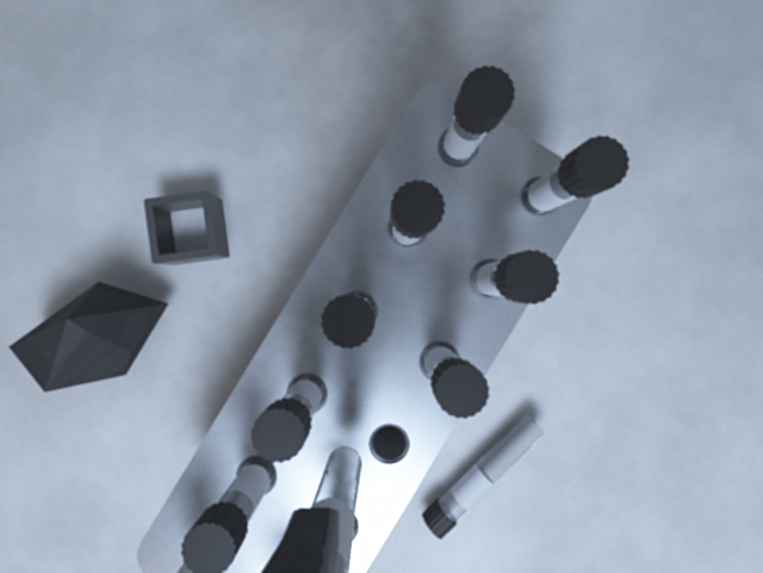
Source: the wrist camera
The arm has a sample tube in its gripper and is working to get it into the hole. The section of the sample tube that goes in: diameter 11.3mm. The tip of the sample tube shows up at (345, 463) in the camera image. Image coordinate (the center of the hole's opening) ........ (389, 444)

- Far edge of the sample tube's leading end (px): (343, 479)
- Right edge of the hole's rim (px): (406, 445)
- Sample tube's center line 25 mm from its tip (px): (335, 501)
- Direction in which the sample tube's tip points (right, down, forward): [0.01, 0.05, 1.00]
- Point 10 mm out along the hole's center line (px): (389, 456)
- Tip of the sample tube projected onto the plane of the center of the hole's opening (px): (348, 445)
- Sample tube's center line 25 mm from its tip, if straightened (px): (336, 507)

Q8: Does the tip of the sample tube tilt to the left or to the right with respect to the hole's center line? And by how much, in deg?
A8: Right, 1°

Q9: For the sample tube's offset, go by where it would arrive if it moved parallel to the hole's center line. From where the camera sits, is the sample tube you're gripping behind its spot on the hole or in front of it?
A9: Behind

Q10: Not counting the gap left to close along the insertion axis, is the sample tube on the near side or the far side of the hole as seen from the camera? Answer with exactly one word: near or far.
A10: far

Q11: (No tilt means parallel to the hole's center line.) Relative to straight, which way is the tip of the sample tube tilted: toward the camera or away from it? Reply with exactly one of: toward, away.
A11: away

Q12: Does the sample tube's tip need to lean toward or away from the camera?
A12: It needs to lean toward the camera.
